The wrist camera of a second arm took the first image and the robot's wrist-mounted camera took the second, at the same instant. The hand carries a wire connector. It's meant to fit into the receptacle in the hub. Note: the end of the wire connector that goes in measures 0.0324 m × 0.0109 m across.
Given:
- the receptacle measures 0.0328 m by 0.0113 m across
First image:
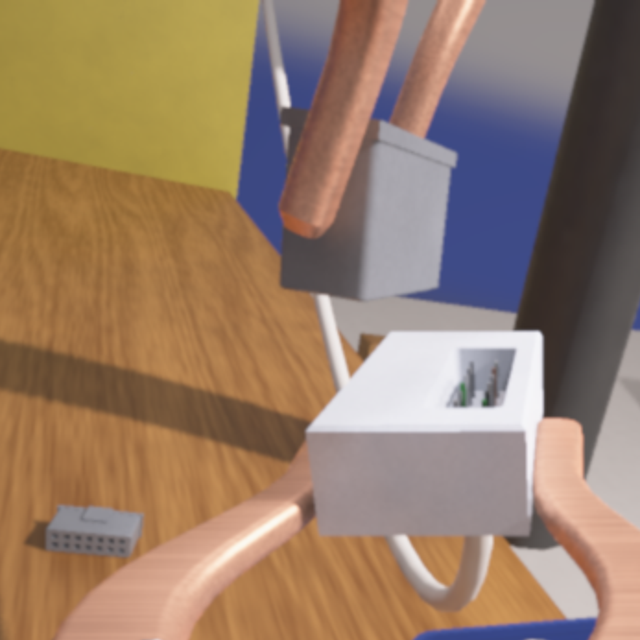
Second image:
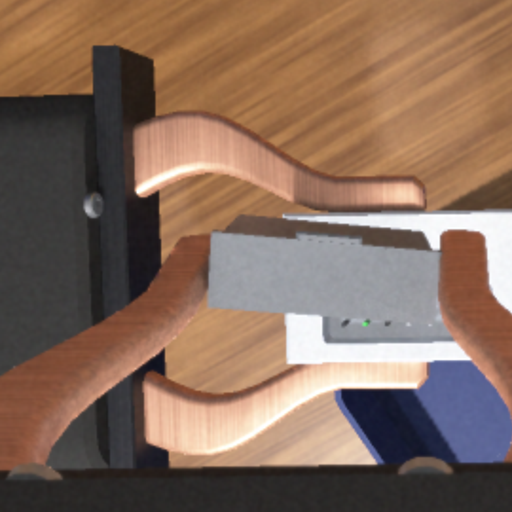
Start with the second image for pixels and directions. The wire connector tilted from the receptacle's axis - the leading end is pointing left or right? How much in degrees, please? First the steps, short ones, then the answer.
Leading end at (329, 253)
20 mm back along its center line: (325, 279)
If it were straight, that would be at (309, 259)
The difference has a component of 16.2 px right
At about 6.71 px/mm, that's 16.2 / 6.71 = 2.4 mm
Its tail end leans asin(2.4 / 20) = 7° that way, so its leading end points left
So: left, 7°

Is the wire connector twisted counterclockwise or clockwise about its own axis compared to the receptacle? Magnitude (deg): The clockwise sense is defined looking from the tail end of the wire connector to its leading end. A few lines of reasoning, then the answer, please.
Across its leading end, its midline runs from (233, 245) to (423, 261)
Matched to the receptacle, that would run from (233, 256) to (423, 250)
So it's rolled about 7° clockwise
So: clockwise, 7°

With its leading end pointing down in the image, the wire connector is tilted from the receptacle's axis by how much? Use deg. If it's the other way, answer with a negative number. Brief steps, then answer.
Leading end at (329, 253)
20 mm back along its center line: (325, 279)
If it were straight, that would be at (309, 259)
The difference has a component of 20.2 px down in the image
At about 6.7 px/mm, that's 20.2 / 6.7 = 3.0 mm
Its tail end leans asin(3.0 / 20) = 9° that way, so its leading end points up in the image
So: -9

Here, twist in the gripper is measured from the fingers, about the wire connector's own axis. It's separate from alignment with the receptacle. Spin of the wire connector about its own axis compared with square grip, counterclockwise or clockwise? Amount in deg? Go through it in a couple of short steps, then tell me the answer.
Across its leading end, its midline runs from (233, 245) to (423, 261)
Square in the fingers, that would run from (233, 257) to (423, 249)
So it's rolled about 7° clockwise
So: clockwise, 7°

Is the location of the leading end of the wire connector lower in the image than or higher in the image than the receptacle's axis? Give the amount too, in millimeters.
higher, 12.3 mm

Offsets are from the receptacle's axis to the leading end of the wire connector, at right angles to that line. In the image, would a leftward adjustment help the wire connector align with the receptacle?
No

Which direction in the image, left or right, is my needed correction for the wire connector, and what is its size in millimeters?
Right, 12.4 mm
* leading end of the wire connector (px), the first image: (368, 288)
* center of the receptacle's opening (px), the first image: (475, 374)
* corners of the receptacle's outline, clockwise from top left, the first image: (453, 347), (517, 347), (503, 408), (421, 408)
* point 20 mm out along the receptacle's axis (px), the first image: (469, 244)
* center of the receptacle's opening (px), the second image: (407, 313)
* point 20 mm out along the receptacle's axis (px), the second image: (400, 327)
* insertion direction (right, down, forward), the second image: [0.01, -0.06, 1.00]
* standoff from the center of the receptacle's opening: 15.8 mm
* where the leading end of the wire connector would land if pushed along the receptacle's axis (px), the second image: (342, 249)
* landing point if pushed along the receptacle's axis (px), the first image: (378, 398)
